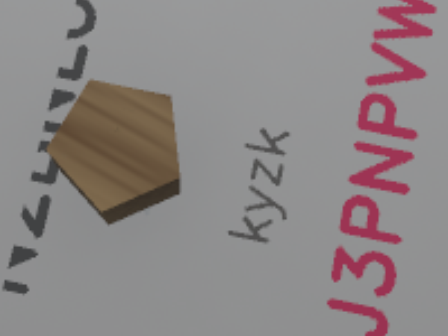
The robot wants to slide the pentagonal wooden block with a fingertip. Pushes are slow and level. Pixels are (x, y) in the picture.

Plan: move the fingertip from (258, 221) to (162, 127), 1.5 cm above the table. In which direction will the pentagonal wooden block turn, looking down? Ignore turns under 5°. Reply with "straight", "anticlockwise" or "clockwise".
anticlockwise
